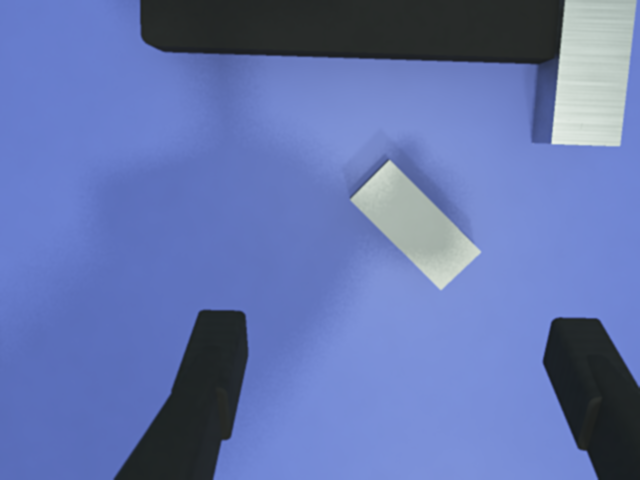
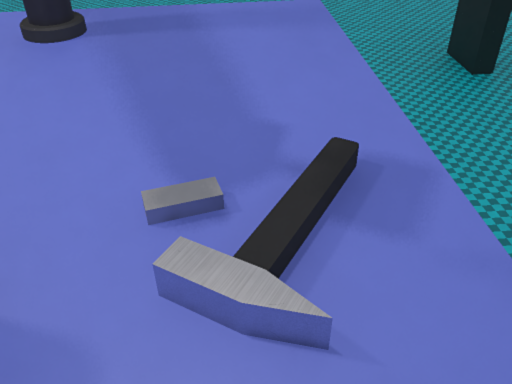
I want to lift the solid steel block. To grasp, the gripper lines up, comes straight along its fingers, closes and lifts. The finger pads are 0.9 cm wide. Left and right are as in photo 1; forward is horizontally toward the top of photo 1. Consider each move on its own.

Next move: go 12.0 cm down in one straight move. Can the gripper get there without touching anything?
Yes

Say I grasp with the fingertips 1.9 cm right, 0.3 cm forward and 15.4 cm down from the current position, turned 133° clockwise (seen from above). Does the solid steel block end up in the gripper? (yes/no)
no
